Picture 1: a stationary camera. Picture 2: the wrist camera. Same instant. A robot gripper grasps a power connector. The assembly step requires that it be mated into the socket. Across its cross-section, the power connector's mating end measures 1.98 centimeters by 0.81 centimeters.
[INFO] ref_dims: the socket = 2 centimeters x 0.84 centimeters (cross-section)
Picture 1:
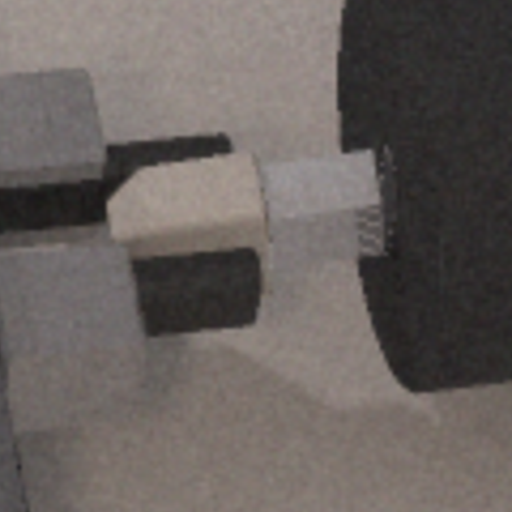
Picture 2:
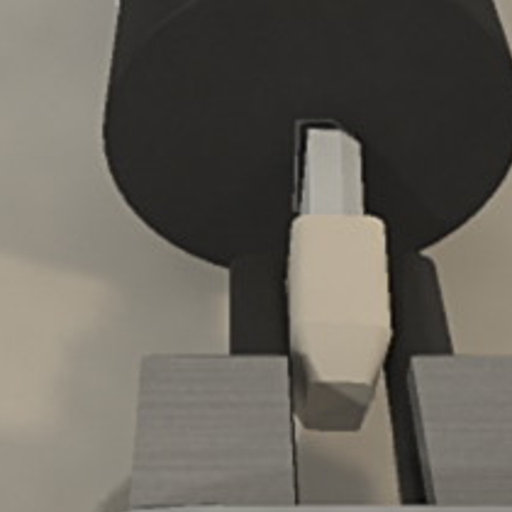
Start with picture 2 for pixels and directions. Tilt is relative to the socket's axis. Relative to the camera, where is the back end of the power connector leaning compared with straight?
Away from the camera
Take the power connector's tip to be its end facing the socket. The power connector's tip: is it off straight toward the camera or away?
Toward, by 7°.
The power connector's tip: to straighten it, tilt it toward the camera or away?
Away, by 7°.
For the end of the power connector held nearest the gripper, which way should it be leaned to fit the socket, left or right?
right
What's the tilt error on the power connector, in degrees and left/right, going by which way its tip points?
4° right
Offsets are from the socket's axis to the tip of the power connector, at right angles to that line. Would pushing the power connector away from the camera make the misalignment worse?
No
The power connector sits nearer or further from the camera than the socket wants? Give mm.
Nearer, 1 mm.
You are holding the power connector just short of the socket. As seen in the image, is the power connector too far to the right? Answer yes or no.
Yes
